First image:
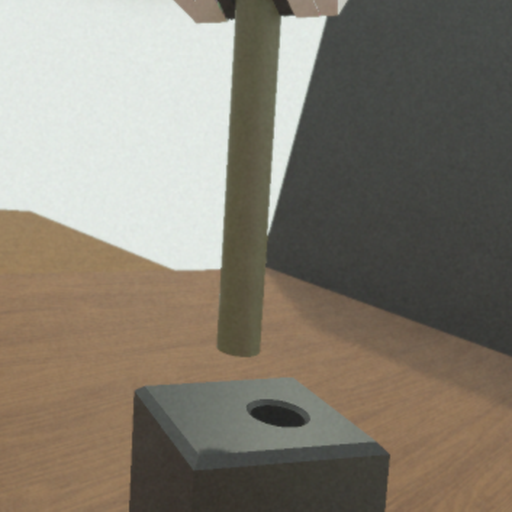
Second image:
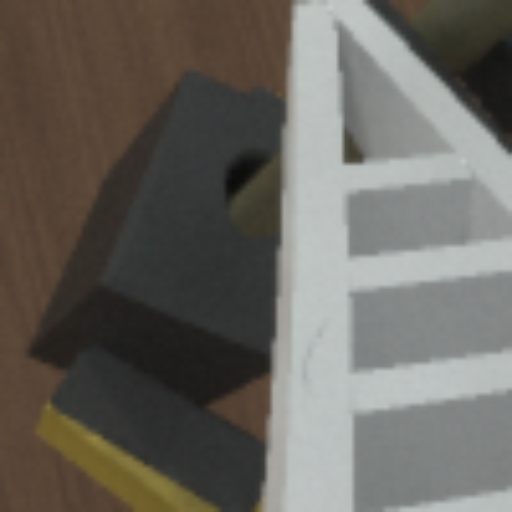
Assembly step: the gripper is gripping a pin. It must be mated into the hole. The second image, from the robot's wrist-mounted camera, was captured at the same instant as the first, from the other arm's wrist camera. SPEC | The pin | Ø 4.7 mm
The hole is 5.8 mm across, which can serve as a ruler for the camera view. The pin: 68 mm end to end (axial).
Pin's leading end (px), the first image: [238, 348]
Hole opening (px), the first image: [277, 412]
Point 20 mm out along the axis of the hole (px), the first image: [289, 239]
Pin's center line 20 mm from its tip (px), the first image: [248, 170]
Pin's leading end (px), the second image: [257, 211]
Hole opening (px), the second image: [259, 185]
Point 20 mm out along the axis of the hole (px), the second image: [330, 117]
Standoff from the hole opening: 7.5 mm
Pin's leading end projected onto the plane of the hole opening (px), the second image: [233, 232]
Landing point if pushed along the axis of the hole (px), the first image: [234, 412]

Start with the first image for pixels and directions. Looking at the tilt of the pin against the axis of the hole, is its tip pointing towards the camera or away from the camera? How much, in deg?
0 degrees

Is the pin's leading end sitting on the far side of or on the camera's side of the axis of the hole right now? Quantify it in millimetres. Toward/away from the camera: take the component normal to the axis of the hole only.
1.9 mm to the camera's side

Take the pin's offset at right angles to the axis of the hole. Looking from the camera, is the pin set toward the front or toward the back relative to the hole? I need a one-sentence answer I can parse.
It is set toward the front.

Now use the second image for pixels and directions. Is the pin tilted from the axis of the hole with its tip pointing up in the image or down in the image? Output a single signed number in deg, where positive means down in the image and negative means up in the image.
0
